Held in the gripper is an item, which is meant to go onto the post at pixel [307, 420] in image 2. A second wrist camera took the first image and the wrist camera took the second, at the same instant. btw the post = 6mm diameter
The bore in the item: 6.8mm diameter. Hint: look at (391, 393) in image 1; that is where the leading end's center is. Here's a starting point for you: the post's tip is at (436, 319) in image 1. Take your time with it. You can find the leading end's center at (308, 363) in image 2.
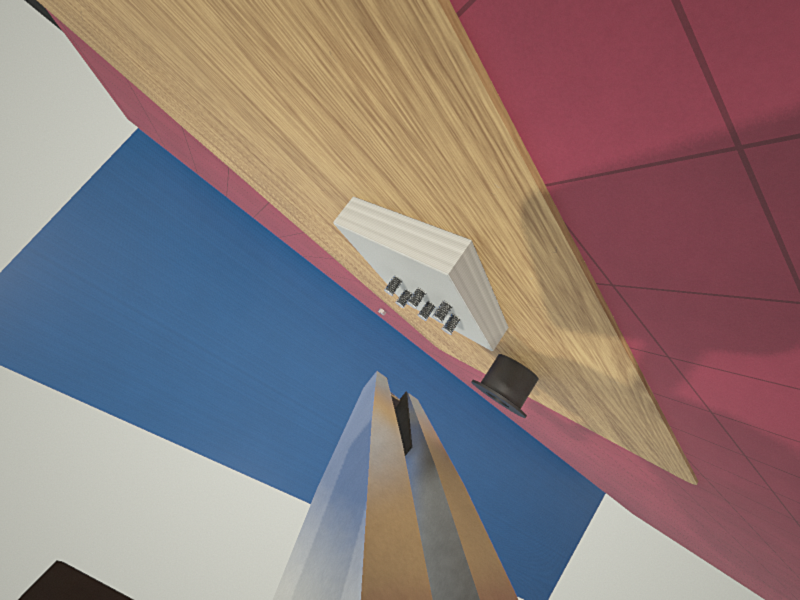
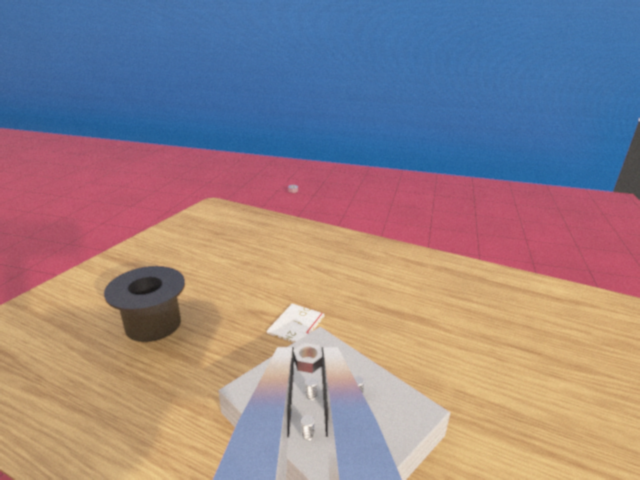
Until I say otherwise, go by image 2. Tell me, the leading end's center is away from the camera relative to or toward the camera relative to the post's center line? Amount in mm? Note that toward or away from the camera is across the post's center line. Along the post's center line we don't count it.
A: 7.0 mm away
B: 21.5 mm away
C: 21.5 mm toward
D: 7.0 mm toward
D
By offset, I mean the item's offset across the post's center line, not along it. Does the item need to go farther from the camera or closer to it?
Farther from the camera, by 7.0 mm.
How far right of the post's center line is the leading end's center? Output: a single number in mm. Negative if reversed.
-0.1
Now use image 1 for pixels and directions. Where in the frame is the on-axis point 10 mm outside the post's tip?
(424, 337)
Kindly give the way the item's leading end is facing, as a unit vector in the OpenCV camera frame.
[0.58, -0.80, 0.15]
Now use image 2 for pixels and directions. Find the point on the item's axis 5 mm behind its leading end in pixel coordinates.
(308, 353)
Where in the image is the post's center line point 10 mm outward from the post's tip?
(308, 403)
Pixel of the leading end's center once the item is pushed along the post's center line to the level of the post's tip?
(307, 434)
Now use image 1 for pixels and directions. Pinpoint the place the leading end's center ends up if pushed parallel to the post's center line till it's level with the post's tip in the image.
(441, 320)
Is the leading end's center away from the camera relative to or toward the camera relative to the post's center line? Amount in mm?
Toward, 6.7 mm
